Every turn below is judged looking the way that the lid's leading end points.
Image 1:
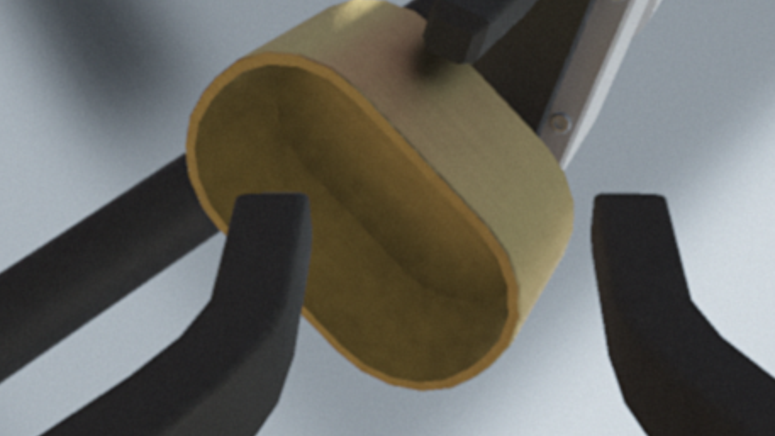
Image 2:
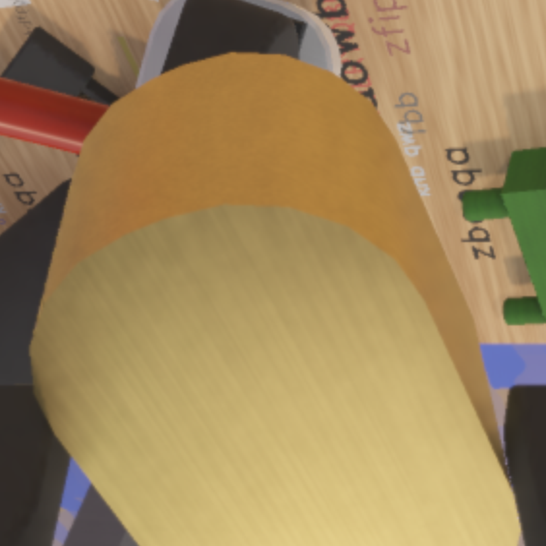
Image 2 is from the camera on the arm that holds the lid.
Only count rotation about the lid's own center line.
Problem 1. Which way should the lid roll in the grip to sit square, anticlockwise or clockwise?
Clockwise
